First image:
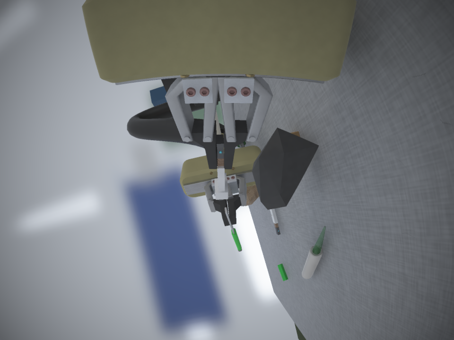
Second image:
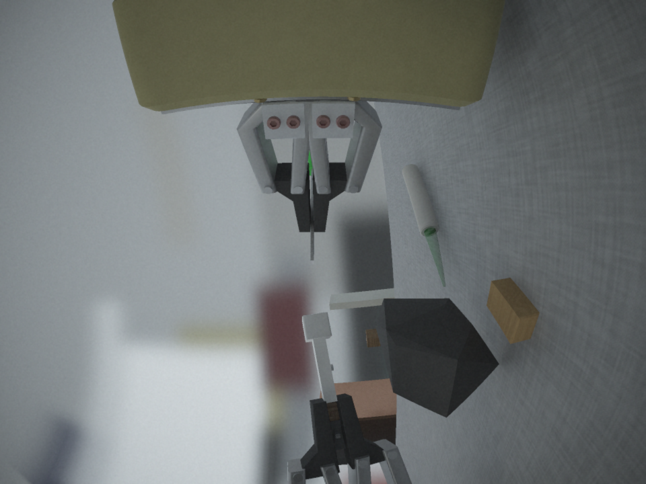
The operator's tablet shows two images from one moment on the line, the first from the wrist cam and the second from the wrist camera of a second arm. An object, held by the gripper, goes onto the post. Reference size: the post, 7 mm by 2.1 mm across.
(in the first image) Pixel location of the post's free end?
[225, 209]
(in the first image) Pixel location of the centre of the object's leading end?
[221, 192]
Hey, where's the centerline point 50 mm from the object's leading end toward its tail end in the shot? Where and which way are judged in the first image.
[220, 157]
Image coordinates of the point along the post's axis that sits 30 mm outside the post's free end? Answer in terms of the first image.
[220, 195]
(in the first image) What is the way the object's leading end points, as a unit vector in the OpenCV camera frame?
[0.00, 0.65, 0.76]
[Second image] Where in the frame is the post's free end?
[312, 262]
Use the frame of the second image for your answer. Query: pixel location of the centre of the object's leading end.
[314, 316]
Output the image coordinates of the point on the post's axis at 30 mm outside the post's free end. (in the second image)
[311, 315]
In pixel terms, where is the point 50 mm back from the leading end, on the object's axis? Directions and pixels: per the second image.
[331, 410]
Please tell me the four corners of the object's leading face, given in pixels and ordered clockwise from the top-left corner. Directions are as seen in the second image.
[302, 315], [327, 311], [324, 317], [302, 320]
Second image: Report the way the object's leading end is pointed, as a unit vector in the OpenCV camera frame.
[-0.18, -0.91, 0.38]
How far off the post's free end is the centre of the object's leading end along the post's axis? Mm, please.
31.0 mm
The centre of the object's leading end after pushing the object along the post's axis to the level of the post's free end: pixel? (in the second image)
[314, 260]
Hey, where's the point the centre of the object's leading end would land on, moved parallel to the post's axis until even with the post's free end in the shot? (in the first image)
[226, 207]
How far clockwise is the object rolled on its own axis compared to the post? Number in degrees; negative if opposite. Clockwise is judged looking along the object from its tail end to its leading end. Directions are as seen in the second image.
3.7
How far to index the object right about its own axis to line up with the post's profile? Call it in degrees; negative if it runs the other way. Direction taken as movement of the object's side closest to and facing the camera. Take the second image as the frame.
-3.7
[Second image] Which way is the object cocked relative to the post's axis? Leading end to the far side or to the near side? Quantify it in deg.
near side, 0.3°
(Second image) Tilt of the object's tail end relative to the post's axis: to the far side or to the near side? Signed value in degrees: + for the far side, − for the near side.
0.3
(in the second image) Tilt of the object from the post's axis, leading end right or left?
left
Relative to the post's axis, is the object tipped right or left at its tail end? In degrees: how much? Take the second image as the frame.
right, 10.0°
